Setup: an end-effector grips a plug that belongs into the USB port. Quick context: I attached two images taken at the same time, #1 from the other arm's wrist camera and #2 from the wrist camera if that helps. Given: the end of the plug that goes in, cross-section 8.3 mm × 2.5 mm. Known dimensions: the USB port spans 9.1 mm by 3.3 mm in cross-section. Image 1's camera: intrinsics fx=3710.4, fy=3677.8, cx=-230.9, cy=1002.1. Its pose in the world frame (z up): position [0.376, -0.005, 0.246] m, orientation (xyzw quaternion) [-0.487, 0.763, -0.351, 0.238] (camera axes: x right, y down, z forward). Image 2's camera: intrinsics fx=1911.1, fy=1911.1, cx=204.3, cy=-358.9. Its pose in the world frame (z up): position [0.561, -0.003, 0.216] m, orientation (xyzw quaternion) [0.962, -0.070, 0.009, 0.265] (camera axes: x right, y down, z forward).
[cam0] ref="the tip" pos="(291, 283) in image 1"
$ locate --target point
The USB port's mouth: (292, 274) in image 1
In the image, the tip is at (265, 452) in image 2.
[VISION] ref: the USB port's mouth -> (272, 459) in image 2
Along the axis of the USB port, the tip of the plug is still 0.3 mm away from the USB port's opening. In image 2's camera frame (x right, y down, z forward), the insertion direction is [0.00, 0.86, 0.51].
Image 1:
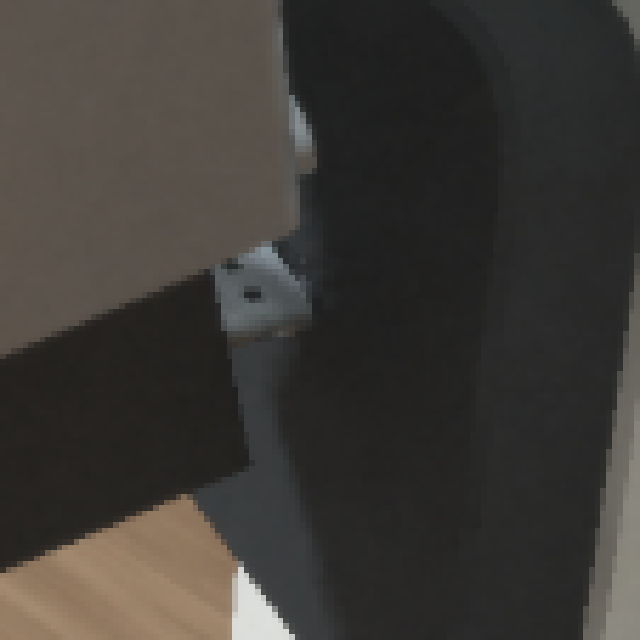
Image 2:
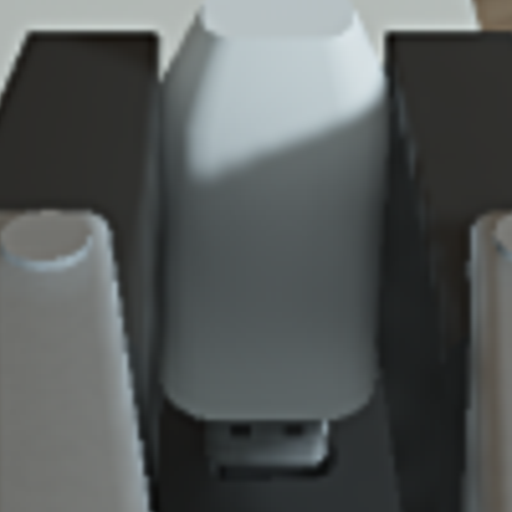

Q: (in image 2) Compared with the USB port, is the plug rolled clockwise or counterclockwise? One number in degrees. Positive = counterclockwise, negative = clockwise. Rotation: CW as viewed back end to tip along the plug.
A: -3
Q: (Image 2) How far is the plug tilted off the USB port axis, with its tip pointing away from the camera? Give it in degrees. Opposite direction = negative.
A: -6
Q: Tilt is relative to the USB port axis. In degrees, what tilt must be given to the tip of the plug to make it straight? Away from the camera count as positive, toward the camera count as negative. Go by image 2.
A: +6°
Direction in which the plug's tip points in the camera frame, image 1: [0.95, -0.27, 0.13]
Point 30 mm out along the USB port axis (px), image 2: (282, 145)
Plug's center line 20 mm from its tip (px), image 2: (271, 227)
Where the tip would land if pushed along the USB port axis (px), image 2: (265, 454)
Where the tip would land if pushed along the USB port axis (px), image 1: (295, 283)
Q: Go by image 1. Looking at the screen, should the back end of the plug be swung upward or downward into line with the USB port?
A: upward
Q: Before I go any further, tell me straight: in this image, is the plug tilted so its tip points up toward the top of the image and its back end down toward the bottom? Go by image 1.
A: Yes
